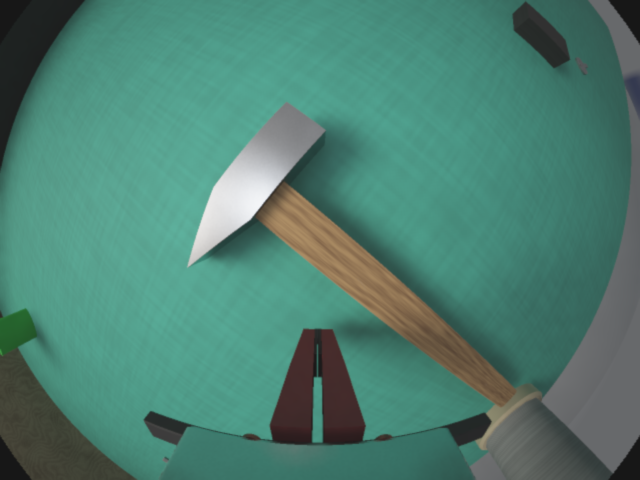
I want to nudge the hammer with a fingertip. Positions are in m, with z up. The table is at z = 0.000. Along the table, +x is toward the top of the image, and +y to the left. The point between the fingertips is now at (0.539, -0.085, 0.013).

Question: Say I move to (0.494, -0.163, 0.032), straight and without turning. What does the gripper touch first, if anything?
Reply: Nothing
